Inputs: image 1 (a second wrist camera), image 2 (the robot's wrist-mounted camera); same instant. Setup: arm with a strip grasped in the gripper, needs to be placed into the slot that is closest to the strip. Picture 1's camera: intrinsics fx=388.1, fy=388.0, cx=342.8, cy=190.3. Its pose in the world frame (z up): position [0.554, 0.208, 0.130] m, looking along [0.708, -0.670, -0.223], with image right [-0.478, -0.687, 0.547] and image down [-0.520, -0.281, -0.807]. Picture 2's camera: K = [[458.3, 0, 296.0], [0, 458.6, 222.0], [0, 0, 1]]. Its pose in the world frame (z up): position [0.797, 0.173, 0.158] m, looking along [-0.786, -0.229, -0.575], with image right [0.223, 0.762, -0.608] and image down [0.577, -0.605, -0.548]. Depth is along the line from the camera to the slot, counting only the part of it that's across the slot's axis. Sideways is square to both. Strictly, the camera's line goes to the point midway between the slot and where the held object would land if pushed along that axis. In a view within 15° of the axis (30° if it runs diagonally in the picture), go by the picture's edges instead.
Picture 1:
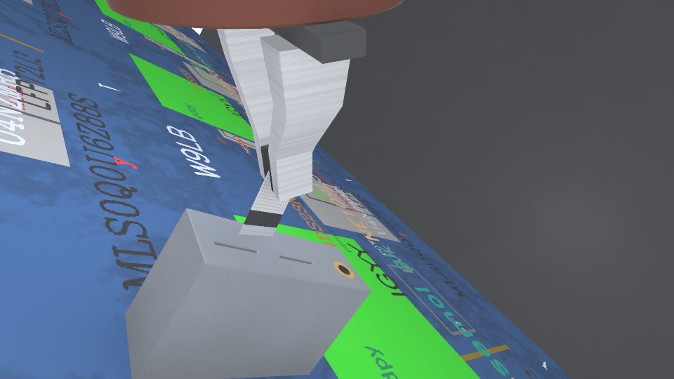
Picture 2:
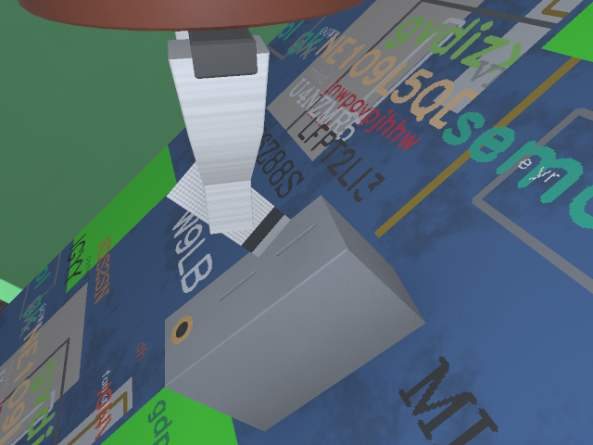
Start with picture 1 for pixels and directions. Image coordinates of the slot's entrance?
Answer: (237, 247)

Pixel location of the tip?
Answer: (256, 234)

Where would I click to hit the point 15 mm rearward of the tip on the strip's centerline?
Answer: (272, 200)

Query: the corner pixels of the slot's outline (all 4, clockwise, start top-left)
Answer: (214, 241), (256, 250), (258, 252), (215, 244)

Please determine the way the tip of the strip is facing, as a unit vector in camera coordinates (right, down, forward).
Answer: [-0.44, 0.89, 0.11]

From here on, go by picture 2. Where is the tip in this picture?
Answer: (274, 238)

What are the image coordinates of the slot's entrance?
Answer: (296, 240)

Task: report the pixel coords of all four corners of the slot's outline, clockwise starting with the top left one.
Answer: (276, 253), (315, 223), (316, 225), (277, 256)

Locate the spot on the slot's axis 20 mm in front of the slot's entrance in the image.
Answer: (260, 209)

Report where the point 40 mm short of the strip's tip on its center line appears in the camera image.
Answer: (197, 181)

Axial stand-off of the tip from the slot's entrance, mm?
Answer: 7 mm

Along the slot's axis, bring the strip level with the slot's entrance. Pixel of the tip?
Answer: (286, 248)

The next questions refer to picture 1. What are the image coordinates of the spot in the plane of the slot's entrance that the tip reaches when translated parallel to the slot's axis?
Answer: (247, 249)

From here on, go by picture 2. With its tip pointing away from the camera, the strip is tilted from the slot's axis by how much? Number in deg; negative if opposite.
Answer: 10

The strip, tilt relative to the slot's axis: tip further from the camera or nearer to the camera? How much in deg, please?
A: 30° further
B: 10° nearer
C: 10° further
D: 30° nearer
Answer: C

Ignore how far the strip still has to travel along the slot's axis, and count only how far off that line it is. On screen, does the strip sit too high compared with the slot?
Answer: No

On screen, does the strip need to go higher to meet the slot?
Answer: Yes

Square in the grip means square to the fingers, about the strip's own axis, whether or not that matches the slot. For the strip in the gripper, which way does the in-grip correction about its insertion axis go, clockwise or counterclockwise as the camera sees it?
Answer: clockwise

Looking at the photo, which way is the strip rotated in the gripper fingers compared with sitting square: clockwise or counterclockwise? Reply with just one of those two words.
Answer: counterclockwise

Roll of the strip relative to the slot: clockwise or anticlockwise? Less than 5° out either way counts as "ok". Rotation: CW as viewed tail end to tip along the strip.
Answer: anticlockwise

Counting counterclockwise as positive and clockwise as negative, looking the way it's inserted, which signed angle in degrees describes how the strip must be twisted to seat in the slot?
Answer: -17°

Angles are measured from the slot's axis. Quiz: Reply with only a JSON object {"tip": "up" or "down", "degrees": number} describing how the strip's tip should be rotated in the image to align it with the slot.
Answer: {"tip": "down", "degrees": 2}

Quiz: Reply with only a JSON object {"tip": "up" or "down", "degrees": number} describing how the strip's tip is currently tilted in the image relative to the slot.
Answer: {"tip": "up", "degrees": 2}

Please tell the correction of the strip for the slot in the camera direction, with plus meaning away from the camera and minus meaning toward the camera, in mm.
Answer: -1 mm

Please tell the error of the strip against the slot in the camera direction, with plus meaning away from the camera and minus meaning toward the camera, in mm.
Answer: +1 mm

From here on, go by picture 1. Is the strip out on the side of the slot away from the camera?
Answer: Yes

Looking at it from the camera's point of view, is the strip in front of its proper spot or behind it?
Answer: behind

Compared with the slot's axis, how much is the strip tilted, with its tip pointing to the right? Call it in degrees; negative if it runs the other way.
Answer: 7

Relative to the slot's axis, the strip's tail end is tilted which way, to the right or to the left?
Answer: left
